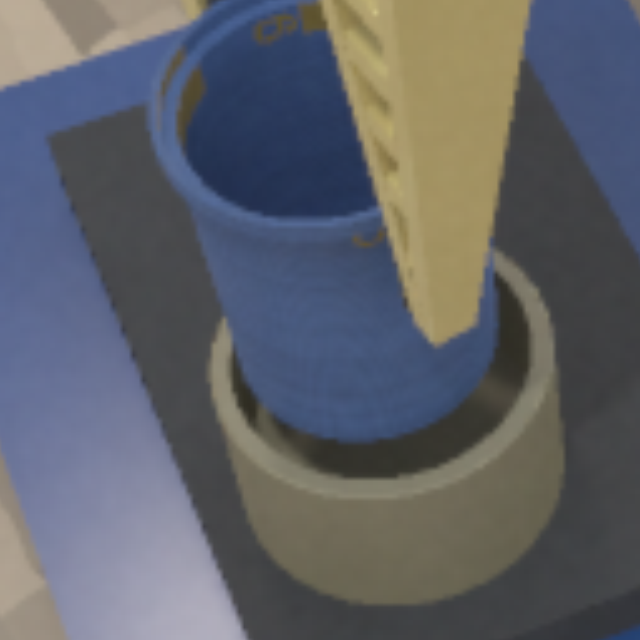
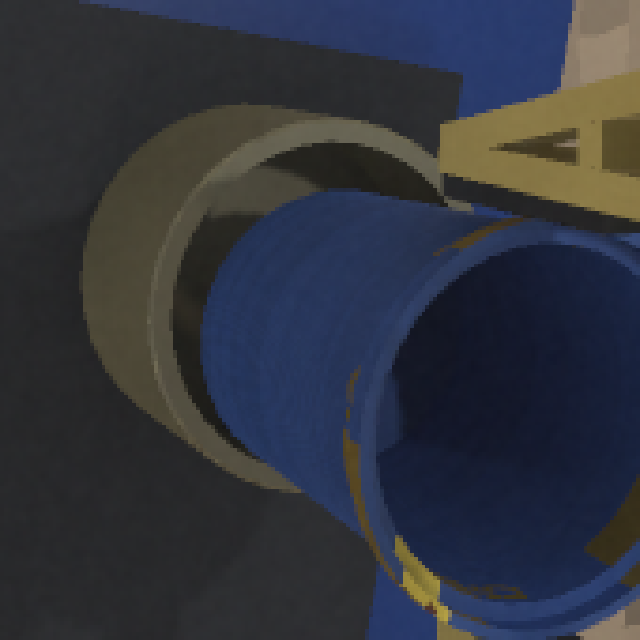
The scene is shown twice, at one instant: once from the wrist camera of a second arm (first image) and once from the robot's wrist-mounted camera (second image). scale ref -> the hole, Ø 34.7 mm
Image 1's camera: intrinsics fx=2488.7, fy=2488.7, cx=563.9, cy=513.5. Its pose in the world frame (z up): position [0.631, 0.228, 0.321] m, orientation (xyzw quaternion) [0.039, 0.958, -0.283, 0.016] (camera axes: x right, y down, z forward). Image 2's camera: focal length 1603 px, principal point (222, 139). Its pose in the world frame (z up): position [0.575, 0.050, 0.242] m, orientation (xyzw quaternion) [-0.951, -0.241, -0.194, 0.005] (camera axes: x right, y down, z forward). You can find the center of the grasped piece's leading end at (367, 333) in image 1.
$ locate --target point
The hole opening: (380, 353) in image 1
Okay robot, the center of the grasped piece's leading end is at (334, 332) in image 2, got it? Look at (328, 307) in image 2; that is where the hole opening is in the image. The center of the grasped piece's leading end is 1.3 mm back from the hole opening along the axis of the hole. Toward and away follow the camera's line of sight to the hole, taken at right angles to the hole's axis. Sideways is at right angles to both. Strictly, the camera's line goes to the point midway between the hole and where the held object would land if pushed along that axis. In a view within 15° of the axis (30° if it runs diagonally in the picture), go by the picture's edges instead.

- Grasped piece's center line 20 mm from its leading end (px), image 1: (345, 221)
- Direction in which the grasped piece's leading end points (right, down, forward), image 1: [0.05, 0.54, 0.84]
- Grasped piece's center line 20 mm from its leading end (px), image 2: (430, 375)
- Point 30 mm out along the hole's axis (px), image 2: (478, 370)
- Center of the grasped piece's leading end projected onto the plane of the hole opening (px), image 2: (329, 330)
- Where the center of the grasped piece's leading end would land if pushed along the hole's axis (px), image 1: (369, 340)

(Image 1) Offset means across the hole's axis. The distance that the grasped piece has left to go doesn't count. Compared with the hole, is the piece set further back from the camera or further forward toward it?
Further back

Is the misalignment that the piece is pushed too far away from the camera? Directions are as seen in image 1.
Yes

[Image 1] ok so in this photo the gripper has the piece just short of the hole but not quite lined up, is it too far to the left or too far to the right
too far to the left

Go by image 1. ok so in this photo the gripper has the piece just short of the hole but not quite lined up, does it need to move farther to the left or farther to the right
farther to the right

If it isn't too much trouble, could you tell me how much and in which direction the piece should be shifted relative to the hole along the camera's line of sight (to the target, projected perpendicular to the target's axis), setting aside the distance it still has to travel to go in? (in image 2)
1.1 mm toward the camera

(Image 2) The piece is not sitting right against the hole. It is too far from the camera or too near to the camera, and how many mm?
Too far from the camera, by 1.1 mm.
